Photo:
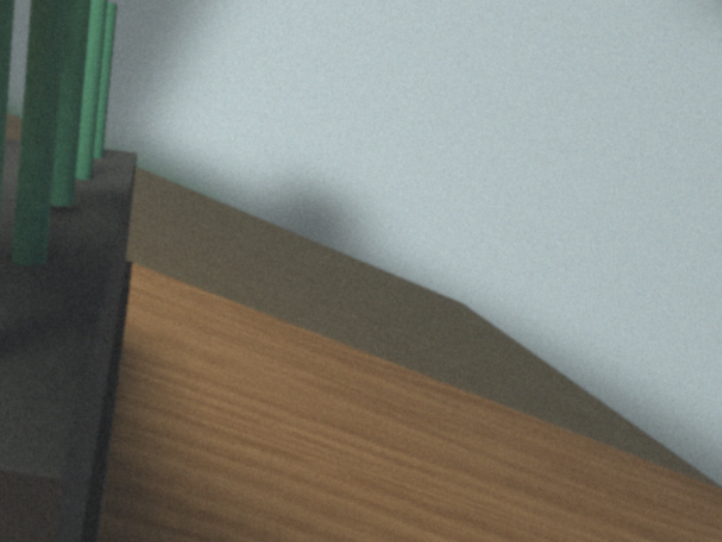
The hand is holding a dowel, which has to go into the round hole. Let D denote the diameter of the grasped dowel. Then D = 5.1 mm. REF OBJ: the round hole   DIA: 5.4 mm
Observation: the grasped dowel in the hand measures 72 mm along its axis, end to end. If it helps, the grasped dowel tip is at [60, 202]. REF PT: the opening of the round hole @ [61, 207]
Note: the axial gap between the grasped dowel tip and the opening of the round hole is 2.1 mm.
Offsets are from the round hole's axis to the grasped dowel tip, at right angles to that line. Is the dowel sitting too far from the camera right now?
No
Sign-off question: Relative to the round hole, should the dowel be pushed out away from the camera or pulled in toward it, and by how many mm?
Out away from the camera, 5 mm
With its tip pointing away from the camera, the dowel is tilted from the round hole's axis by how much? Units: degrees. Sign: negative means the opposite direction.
0
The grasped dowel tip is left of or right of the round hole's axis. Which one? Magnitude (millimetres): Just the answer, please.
0 mm
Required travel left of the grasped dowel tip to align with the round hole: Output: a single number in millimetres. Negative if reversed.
0
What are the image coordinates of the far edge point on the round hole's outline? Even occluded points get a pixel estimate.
[62, 203]
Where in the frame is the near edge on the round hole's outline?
[61, 210]
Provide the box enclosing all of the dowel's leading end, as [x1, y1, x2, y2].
[46, 199, 73, 205]
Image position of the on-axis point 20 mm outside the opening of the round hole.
[70, 106]
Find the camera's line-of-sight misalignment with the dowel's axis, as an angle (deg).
76°
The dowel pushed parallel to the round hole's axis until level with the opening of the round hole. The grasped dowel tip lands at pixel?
[59, 212]
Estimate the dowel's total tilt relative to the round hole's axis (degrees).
0°
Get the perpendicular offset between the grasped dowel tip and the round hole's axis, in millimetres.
5 mm
